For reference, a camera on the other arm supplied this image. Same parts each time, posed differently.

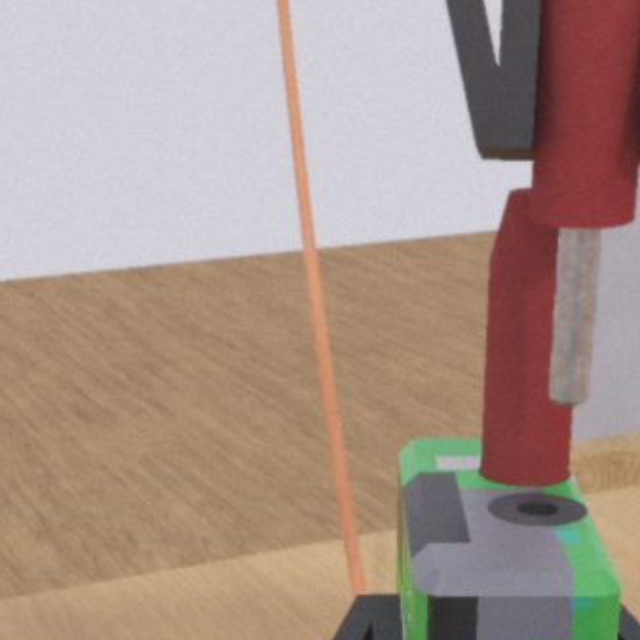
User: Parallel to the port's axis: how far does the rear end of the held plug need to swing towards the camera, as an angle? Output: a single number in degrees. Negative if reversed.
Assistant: -4

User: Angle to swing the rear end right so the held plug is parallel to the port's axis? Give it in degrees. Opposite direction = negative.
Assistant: 0
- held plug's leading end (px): x=568, y=401
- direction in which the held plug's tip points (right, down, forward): [0.01, 0.87, 0.49]

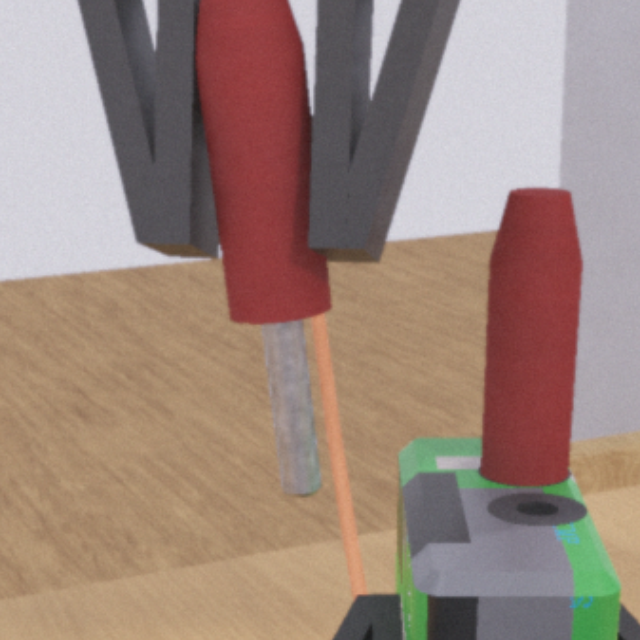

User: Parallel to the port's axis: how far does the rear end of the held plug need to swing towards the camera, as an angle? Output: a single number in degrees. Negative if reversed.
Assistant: 0

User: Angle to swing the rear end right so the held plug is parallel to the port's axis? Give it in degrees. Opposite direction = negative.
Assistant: 6
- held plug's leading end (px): x=302, y=493
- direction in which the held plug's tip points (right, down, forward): [0.10, 0.90, 0.42]
